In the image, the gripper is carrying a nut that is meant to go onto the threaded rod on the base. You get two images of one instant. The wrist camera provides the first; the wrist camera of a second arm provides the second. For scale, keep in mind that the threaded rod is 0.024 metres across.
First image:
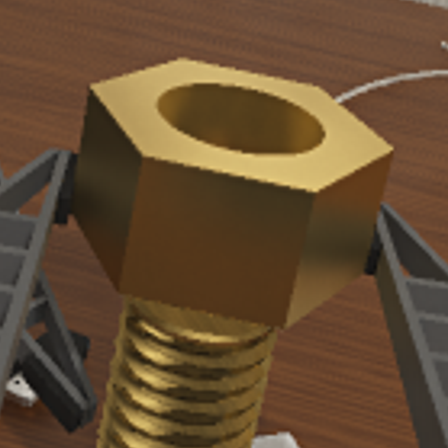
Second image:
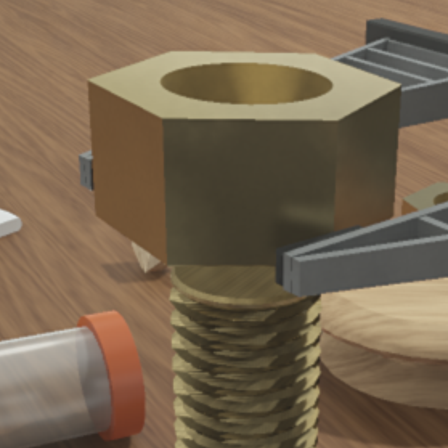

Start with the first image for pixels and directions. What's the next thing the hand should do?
It's lined up and straight, so guide it straight on.
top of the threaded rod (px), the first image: (205, 292)
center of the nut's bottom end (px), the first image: (215, 243)
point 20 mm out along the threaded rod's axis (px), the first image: (229, 171)
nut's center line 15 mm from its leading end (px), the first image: (234, 151)
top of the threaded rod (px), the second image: (246, 269)
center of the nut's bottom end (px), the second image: (246, 217)
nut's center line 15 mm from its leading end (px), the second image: (247, 119)
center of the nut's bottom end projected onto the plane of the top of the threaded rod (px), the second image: (246, 269)
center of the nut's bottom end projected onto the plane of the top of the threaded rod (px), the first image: (205, 292)
